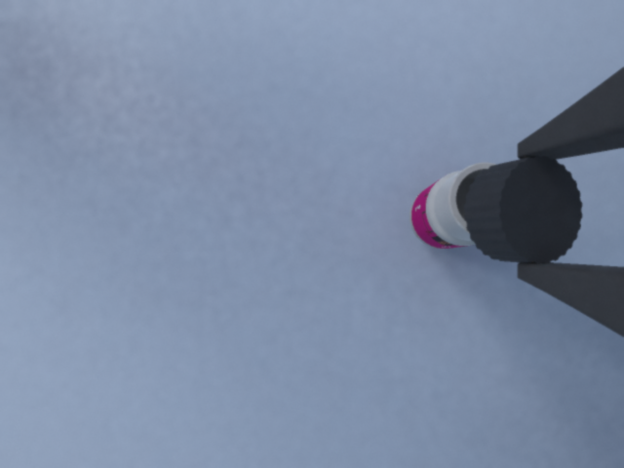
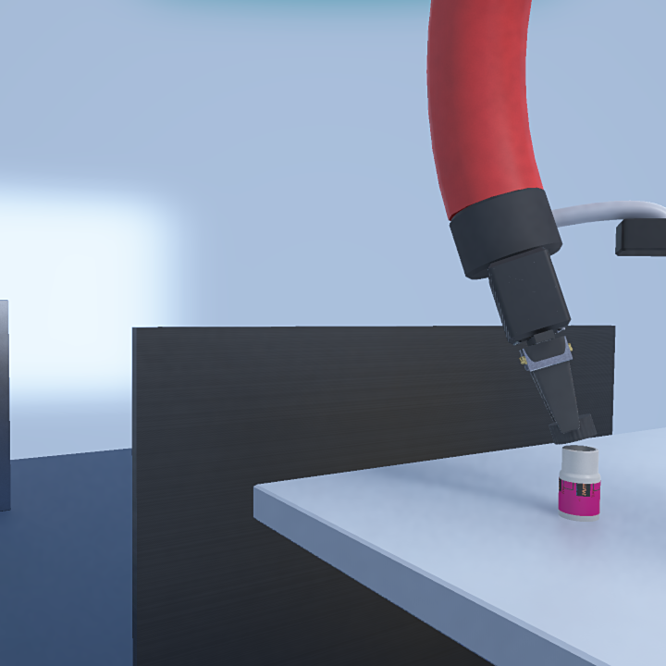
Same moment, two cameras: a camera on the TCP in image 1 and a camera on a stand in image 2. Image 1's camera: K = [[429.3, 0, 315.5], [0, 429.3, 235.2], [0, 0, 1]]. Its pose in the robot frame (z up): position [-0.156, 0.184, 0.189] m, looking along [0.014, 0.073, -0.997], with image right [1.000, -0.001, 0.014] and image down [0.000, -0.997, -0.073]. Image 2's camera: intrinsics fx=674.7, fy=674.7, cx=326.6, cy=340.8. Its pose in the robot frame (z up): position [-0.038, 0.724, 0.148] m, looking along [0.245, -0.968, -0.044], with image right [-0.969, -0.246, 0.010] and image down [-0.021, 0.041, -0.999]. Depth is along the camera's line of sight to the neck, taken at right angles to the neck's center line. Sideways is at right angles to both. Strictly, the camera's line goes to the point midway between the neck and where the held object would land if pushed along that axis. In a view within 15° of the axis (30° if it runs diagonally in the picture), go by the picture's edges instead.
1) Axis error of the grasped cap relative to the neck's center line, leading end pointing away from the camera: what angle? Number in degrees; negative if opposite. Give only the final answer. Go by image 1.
-16
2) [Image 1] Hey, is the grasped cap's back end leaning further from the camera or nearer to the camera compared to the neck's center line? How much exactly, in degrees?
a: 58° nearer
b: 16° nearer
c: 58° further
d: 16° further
d
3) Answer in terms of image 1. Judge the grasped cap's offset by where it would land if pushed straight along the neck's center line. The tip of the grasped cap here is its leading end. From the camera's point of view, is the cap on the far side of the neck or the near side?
The far side
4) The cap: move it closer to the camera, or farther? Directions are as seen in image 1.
Closer
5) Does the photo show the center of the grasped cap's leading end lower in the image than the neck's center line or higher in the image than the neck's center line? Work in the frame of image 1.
Lower
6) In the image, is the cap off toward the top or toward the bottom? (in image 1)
Bottom
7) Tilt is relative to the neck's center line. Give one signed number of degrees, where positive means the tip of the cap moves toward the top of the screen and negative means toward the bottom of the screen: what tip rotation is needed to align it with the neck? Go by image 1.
-10
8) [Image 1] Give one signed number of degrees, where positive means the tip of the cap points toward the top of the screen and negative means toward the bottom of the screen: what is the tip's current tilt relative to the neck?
10
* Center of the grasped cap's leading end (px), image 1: [504, 212]
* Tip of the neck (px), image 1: [487, 199]
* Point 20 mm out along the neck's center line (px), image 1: [516, 188]
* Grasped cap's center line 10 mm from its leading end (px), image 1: [529, 210]
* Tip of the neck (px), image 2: [580, 448]
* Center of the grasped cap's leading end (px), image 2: [575, 438]
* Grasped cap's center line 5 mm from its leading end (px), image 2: [573, 432]
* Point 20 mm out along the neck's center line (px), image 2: [581, 421]
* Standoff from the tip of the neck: 5.9 mm
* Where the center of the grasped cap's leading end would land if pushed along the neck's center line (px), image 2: [575, 446]
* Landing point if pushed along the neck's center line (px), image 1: [496, 214]
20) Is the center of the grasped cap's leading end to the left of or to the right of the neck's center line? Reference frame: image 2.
Left
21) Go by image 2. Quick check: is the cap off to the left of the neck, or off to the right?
It's off to the left.
